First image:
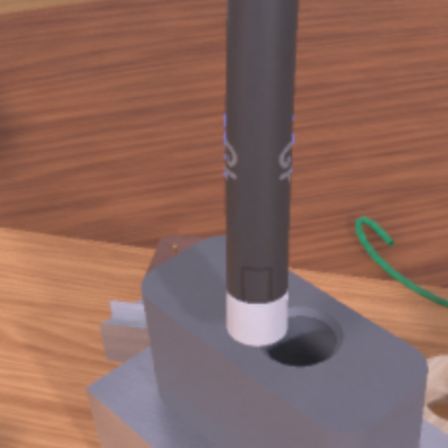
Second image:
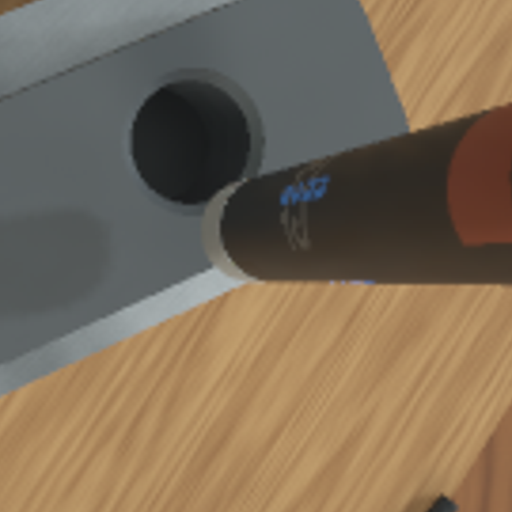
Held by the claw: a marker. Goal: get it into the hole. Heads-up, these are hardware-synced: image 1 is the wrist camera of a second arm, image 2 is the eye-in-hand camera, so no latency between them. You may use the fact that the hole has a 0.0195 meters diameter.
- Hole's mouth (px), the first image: [300, 335]
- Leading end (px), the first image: [257, 330]
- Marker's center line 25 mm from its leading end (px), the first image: [257, 243]
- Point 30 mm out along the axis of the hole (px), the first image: [298, 245]
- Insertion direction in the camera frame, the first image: [-0.06, 0.80, 0.60]
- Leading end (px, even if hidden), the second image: [248, 231]
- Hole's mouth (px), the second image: [194, 141]
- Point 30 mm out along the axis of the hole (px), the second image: [263, 136]
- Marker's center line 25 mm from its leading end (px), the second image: [298, 224]
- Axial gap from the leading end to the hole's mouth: 11.1 mm
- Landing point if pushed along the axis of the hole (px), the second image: [224, 228]
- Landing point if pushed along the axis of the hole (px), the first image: [259, 362]

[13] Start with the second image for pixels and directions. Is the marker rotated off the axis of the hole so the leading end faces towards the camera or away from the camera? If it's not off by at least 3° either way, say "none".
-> Away

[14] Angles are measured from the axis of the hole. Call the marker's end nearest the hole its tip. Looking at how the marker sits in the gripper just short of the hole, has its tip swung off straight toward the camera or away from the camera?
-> Its tip has swung 5° away from the camera.

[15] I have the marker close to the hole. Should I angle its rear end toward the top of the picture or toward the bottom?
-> Bottom

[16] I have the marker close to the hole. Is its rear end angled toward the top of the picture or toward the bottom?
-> Top

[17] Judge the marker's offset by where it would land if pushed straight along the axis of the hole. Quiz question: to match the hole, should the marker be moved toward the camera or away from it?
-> Toward it

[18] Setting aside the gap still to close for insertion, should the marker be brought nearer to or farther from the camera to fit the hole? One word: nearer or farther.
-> nearer

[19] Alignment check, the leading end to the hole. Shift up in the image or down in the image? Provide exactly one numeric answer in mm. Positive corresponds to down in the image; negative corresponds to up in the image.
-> -13.2

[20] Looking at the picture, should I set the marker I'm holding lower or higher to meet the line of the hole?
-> higher

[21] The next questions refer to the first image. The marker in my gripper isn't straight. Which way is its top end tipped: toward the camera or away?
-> Away from the camera.

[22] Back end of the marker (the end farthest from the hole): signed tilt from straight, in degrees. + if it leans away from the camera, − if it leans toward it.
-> 7°
